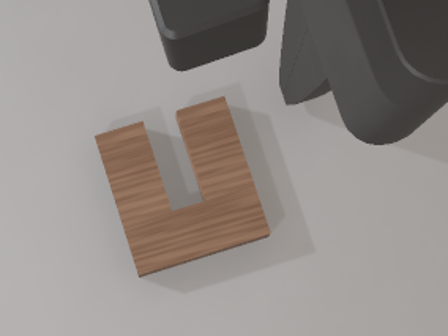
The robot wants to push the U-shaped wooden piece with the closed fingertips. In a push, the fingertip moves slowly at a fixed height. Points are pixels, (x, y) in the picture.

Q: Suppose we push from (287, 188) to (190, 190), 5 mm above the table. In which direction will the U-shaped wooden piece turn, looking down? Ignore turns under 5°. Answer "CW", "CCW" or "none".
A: none
